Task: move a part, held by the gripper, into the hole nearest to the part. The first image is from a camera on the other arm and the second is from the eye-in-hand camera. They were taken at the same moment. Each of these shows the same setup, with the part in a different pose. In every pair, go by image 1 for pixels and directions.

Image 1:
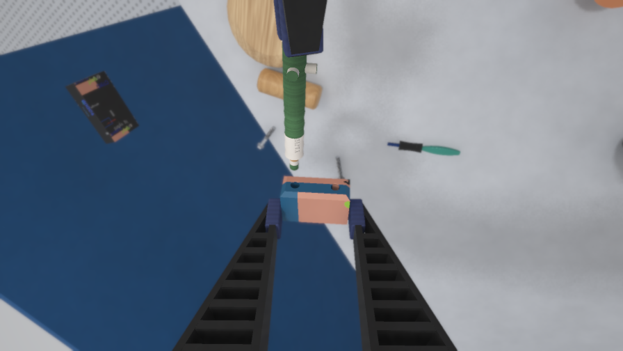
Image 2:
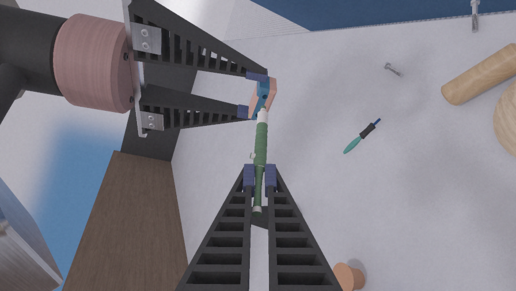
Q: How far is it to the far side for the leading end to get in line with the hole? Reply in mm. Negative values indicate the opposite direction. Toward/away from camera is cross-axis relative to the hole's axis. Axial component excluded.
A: 1.3
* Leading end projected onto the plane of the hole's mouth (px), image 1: [295, 187]
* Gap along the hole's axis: 11.4 mm

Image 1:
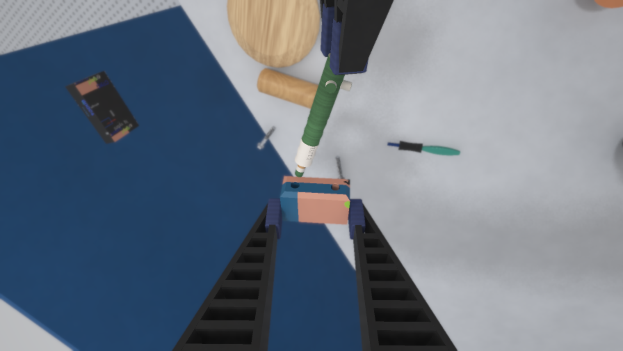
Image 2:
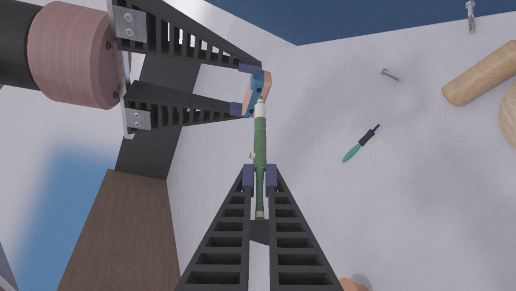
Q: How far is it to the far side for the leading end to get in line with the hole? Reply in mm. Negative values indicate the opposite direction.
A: -0.8
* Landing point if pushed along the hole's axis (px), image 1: [299, 183]
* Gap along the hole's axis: 5.4 mm
